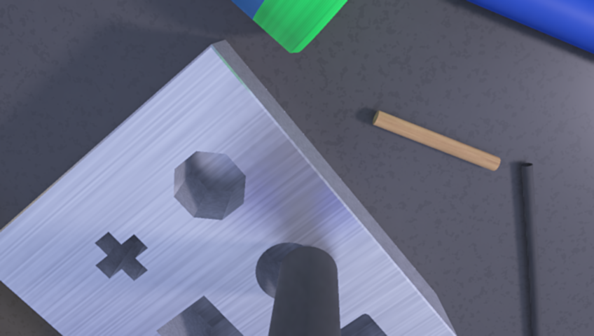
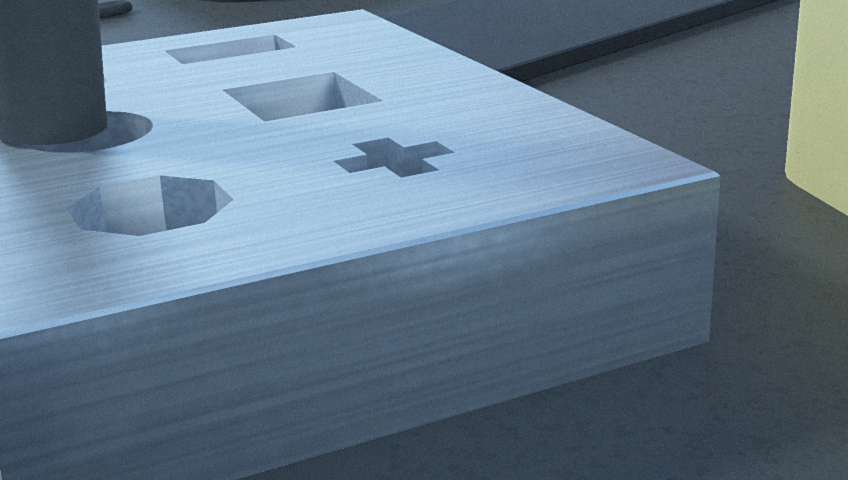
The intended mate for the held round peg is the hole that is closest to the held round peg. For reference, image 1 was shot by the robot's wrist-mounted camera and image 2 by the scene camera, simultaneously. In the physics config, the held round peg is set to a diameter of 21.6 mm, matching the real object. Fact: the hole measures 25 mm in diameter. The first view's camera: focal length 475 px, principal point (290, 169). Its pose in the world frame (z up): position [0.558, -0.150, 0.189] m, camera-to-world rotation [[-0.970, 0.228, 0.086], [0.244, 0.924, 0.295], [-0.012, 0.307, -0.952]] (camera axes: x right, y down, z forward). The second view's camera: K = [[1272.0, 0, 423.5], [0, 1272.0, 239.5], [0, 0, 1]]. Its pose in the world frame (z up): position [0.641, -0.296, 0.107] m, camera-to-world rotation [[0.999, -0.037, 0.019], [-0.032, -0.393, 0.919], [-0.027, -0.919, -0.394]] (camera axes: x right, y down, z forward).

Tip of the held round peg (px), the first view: (308, 272)
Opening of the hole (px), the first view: (288, 272)
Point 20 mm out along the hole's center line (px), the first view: (287, 303)
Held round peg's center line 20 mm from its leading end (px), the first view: (306, 303)
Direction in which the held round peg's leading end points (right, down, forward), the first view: [0.07, -0.32, 0.95]
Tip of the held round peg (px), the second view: (49, 126)
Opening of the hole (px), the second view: (86, 130)
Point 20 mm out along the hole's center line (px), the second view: (72, 27)
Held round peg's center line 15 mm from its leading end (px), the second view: (42, 49)
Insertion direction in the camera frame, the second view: [0.03, 0.92, 0.39]
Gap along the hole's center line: 0.8 mm
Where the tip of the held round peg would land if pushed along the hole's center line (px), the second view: (49, 130)
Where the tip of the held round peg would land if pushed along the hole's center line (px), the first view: (308, 271)

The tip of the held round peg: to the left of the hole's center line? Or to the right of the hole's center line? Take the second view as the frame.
Left

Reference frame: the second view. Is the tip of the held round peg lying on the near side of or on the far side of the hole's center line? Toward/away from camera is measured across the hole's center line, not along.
Far side

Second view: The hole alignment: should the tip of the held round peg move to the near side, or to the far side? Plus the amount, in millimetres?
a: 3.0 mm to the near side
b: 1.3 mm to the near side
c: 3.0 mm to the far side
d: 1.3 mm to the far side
a

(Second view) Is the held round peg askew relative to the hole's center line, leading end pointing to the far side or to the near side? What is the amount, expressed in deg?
1.1° to the far side

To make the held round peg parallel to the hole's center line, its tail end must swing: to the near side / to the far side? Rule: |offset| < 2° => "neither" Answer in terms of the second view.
neither

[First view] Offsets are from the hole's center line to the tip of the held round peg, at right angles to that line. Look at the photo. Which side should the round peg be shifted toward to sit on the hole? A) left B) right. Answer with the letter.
A
